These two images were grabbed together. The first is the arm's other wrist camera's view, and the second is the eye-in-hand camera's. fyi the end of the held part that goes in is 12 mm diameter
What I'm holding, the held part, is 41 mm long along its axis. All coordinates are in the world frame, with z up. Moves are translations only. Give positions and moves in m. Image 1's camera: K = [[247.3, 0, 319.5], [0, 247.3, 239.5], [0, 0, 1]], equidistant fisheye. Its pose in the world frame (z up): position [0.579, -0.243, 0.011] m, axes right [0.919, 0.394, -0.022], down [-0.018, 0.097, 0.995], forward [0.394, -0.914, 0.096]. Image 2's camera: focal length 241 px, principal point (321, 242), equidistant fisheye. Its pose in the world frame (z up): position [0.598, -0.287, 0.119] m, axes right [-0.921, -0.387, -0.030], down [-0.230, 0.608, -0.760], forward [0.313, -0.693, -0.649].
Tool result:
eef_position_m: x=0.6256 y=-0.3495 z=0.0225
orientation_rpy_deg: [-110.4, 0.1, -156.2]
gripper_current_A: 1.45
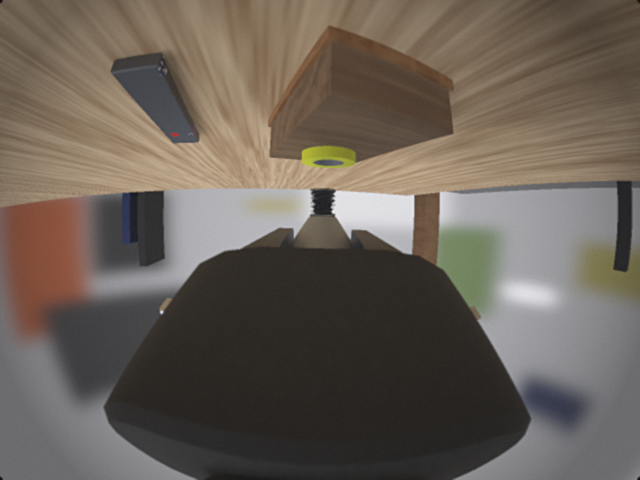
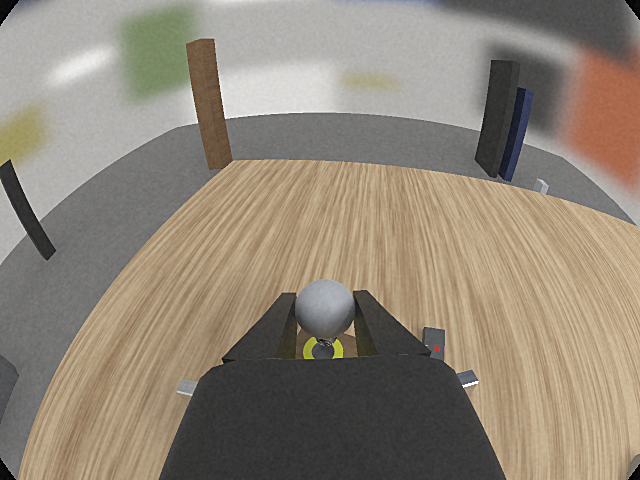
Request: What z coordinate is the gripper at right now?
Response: 0.0225
